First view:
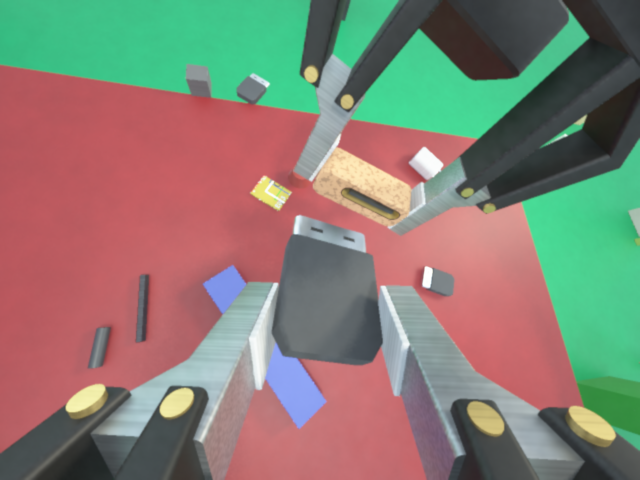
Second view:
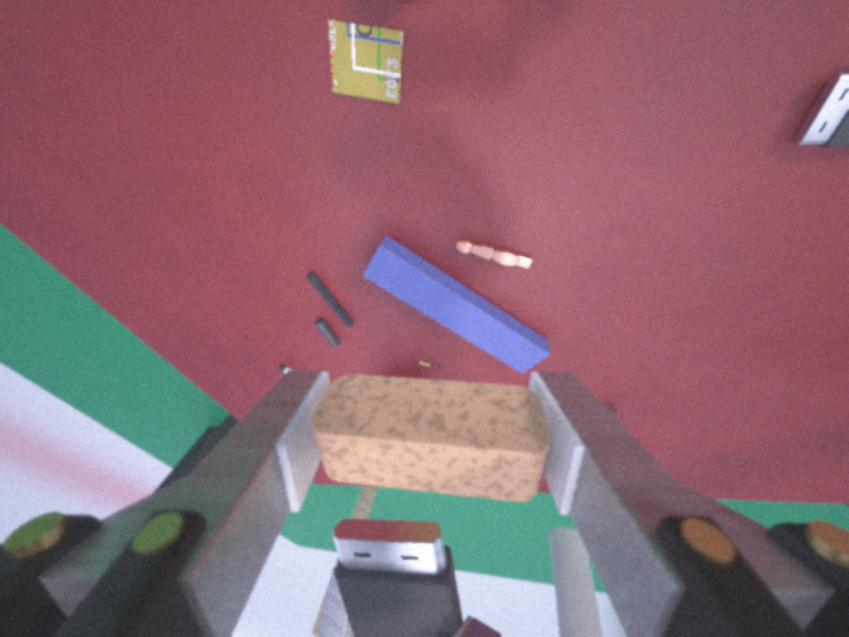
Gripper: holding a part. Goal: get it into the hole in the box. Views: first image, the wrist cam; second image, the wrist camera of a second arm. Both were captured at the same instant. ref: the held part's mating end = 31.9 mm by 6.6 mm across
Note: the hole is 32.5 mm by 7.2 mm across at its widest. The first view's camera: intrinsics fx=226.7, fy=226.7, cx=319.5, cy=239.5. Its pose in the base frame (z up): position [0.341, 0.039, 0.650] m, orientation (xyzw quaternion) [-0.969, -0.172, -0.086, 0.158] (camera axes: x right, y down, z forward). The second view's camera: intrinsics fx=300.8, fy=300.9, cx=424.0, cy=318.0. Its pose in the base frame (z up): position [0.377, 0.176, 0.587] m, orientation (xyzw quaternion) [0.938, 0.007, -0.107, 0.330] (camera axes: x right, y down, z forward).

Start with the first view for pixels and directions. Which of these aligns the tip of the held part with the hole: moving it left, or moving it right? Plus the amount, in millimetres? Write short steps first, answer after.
Tip at [330, 229], hole at [370, 204]
Gap along the axis ≈ 26.5 mm
Pushed straight in, it lands at [343, 184]
Its miss has a component of 31.2 px left
Scale that way ≈ 2.03 px/mm
Offset = 31.2 / 2.03 = 15.4 mm
=> right, 15.4 mm

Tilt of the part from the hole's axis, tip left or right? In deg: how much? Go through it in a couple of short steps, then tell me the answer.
Tip at [330, 229]
30 mm back along its center line: [329, 295]
If it were straight, that would be at [309, 296]
The difference has a component of 18.9 px right
At about 2.84 px/mm, that's 18.9 / 2.84 = 6.7 mm
Its back end leans asin(6.7 / 30) = 13° that way, so its tip points left
=> left, 13°

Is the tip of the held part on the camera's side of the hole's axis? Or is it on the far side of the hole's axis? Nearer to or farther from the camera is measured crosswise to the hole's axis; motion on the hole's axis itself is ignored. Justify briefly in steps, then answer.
The first view: tip at [330, 229], hole at [370, 204]
The second view: tip at [385, 530], hole at [450, 465]
Let g be the gap along the axis, d the offset away from the first view's camera, and s the offset to the right in the first view
s ≈ -15.4 mm
In the first view it looks 13.1 mm out along the axis: 0.76 g + 0.65 d + 0.05 s = 13.1
In the second view it looks 17.9 mm out along the axis: 0.57 g - 0.77 d + 0.3 s = 17.9
Solving: g = 26.5 mm, d = -9.6 mm
=> camera's side

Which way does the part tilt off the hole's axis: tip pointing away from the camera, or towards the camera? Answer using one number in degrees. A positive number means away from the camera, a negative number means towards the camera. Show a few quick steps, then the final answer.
If it were straight, the part would be seen about 58° from end-on
It's seen about 49° from end-on
Its back end leans 58 - 49 = 9° towards the camera, so its tip points away from the camera
=> 9

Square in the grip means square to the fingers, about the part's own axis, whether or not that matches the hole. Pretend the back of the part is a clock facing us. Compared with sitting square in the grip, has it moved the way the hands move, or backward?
It has moved the way the hands move, 23°.

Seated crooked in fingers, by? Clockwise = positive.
+23°
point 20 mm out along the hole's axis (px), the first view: [364, 236]
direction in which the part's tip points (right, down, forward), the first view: [0.04, -0.78, 0.62]
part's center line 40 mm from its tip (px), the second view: [408, 625]
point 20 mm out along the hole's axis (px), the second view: [449, 510]
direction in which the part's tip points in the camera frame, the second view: [-0.15, -0.95, -0.27]
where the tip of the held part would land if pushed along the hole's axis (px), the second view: [376, 472]
